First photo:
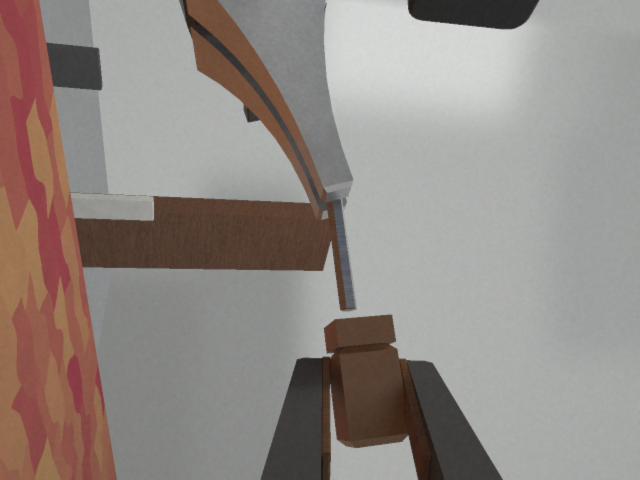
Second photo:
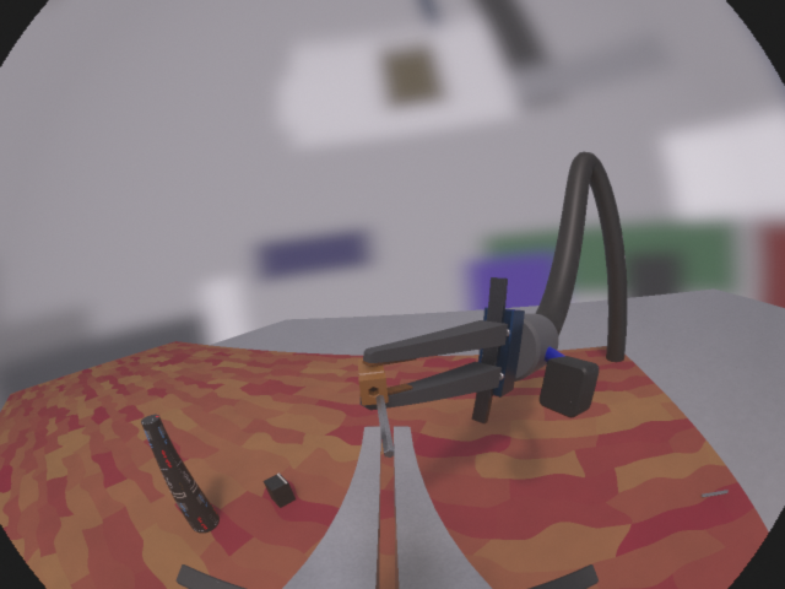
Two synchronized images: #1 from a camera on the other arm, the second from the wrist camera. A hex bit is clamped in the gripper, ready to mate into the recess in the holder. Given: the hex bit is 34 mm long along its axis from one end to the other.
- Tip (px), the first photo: x=348, y=310
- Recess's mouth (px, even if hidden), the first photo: x=356, y=321
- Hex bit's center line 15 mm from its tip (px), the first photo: x=339, y=240
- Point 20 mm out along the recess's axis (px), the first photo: x=344, y=230
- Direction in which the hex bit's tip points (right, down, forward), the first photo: [0.11, 0.95, -0.29]
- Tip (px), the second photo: x=380, y=398
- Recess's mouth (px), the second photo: x=373, y=392
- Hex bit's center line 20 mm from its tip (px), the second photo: x=384, y=426
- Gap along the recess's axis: 2.1 mm
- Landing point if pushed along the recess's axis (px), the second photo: x=379, y=395
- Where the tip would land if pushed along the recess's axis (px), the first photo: x=350, y=320
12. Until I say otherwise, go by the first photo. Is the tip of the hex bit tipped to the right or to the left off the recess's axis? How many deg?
0°
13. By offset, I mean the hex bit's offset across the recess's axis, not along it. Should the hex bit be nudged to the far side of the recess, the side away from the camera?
Yes
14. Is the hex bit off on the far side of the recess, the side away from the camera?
No
